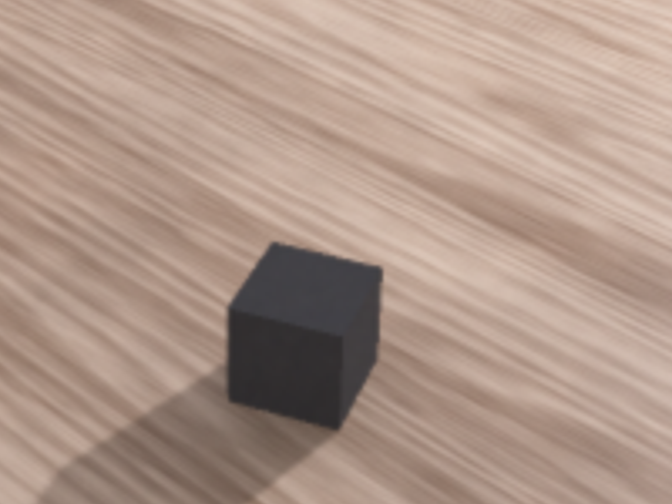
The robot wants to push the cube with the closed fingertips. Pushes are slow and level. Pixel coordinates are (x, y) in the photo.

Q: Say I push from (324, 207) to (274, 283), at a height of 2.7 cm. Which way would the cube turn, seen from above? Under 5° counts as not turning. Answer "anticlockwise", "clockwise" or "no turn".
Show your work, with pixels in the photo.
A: In the photo, it goes mostly down.
The center of mass is at (305, 334). Projected to the push's height, it's at (305, 303).
The push's line passes left of the center of mass.
Pushing down, left of the center of mass, turns it counterclockwise.
Answer: anticlockwise
